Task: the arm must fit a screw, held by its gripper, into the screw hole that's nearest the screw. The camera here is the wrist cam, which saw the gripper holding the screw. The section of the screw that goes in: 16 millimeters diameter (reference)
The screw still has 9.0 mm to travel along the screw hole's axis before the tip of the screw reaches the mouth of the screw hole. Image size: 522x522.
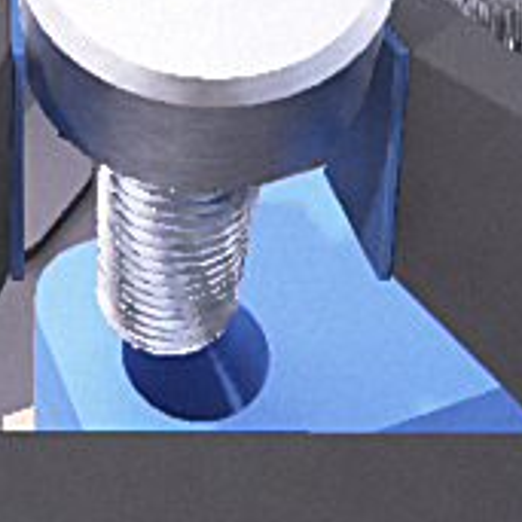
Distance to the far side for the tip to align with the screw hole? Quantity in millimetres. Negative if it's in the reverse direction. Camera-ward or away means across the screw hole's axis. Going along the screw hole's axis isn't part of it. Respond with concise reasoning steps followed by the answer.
Tip at (166, 292), screw hole at (195, 353)
Gap along the axis ≈ 9.0 mm
Pushed straight in, it lands at (160, 328)
Its miss has a component of 16.8 px to the far side
Scale that way ≈ 7.84 px/mm
Offset = 16.8 / 7.84 = 2.1 mm
=> -2.1
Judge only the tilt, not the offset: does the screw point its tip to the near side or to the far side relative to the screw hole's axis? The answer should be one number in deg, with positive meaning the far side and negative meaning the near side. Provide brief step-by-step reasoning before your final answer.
Tip at (166, 292)
50 mm back along its center line: (195, 37)
If it were straight, that would be at (208, 27)
The difference has a component of 12.5 px to the near side
At about 9.2 px/mm, that's 12.5 / 9.2 = 1.4 mm
Its tail end leans asin(1.4 / 50) = 2° that way, so its tip points to the far side
=> +2
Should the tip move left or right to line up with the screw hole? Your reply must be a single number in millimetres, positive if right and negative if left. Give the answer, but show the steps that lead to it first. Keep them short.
Tip at (166, 292), screw hole at (195, 353)
Gap along the axis ≈ 9.0 mm
Pushed straight in, it lands at (160, 328)
Its miss has a component of 38.4 px left
Scale that way ≈ 8.75 px/mm
Offset = 38.4 / 8.75 = 4.4 mm
=> +4.4
